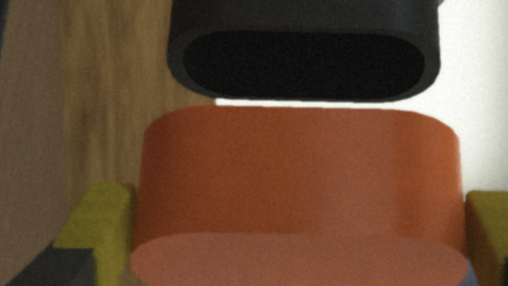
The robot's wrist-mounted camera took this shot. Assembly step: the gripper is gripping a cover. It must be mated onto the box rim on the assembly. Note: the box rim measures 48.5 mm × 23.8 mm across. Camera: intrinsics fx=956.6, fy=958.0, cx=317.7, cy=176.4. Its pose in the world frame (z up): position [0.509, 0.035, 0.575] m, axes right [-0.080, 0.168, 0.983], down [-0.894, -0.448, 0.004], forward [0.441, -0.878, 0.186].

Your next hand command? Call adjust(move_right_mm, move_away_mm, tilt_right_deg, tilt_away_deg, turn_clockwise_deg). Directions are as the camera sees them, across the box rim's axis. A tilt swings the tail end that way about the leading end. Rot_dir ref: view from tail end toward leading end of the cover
adjust(0.0, 0.0, 0, 0, 0)
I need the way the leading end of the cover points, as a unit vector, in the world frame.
[1.00, 0.00, 0.09]
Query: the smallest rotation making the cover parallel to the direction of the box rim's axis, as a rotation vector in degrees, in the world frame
[0, 0, 0]
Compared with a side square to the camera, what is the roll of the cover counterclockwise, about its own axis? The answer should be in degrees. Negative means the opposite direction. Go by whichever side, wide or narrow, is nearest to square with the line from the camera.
0
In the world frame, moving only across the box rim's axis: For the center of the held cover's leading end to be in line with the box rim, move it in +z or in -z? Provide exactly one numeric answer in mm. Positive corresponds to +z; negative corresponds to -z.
0.0
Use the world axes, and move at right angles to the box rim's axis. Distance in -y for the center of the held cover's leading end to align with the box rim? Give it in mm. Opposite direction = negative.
0.0
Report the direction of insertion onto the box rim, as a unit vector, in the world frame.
[1.00, 0.00, 0.09]
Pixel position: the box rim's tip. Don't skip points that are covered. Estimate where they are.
[304, 66]
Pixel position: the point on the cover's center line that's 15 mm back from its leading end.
[300, 230]
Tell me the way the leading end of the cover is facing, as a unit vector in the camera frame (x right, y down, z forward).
[0.01, -0.89, 0.46]
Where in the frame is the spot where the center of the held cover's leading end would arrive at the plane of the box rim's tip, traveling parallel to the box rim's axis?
[304, 66]
